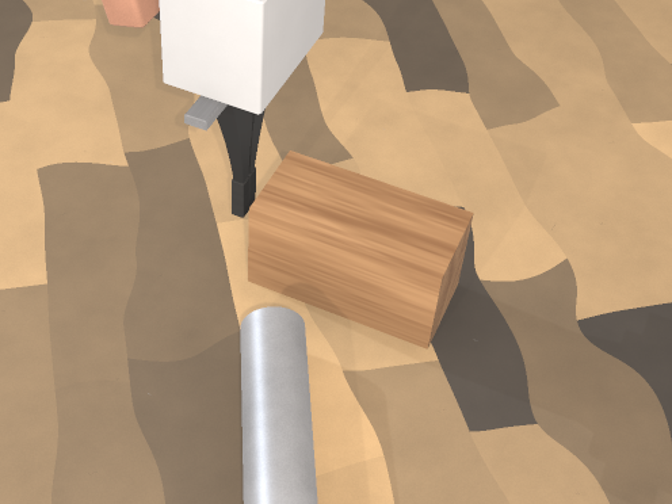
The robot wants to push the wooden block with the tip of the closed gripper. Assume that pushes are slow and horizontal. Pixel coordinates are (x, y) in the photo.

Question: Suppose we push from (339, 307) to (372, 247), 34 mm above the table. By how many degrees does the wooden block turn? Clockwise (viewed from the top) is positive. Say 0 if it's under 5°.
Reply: -18
